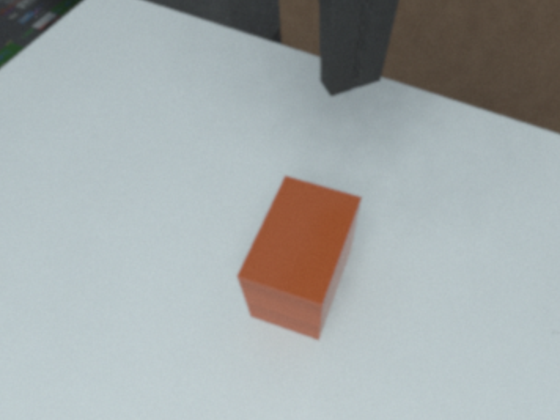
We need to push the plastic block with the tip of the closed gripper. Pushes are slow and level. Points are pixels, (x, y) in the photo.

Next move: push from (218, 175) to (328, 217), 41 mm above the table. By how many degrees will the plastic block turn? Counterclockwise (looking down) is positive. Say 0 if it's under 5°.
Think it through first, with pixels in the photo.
In the photo, it goes mostly right.
The center of mass is at (302, 260). Projected to the push's height, it's at (302, 245).
The push's line passes above the center of mass.
Pushing right, above the center of mass, turns it clockwise.
Answer: -47
